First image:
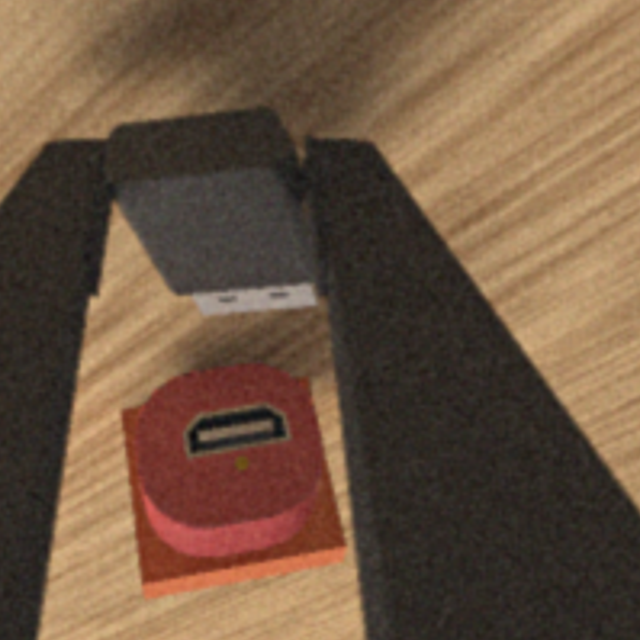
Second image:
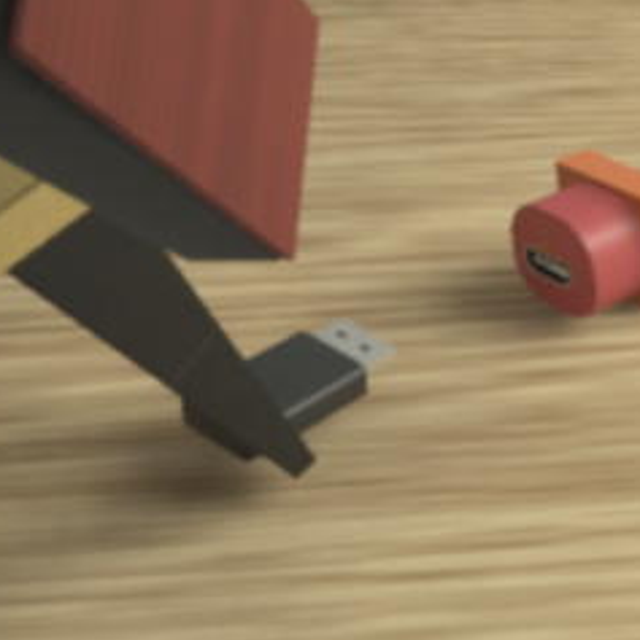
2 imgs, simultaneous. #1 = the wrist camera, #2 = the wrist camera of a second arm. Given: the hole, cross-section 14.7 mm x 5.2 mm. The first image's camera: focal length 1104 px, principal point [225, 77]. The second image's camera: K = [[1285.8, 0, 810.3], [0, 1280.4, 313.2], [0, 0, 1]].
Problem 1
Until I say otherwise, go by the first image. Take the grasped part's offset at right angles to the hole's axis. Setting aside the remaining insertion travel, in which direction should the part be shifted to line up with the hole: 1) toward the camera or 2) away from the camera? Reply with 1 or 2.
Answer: 1

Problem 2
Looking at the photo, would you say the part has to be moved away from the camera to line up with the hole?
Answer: No

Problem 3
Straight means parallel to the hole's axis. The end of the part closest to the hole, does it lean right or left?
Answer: It leans right.

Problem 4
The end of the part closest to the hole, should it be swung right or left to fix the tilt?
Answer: It should be swung left.

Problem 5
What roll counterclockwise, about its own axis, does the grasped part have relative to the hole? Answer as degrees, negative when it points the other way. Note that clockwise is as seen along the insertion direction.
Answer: -10

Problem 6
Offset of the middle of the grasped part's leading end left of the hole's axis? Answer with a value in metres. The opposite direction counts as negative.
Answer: -0.0031

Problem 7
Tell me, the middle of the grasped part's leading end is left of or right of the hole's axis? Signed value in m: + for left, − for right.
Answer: -0.0031

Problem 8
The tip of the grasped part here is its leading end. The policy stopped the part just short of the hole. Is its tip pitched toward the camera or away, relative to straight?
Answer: Its tip is pitched away from the camera.

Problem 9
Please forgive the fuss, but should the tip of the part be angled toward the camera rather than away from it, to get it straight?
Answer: Yes
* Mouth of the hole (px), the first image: [235, 428]
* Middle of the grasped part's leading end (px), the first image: [259, 293]
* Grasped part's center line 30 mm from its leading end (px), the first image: [205, 175]
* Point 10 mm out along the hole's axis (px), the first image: [235, 403]
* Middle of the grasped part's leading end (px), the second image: [370, 341]
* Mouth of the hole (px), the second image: [548, 267]
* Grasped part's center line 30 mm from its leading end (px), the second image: [243, 413]
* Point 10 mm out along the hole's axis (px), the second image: [510, 284]
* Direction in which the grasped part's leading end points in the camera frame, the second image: [0.50, -0.42, 0.76]
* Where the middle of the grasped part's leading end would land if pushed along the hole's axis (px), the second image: [538, 266]
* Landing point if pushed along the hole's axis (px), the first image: [256, 419]
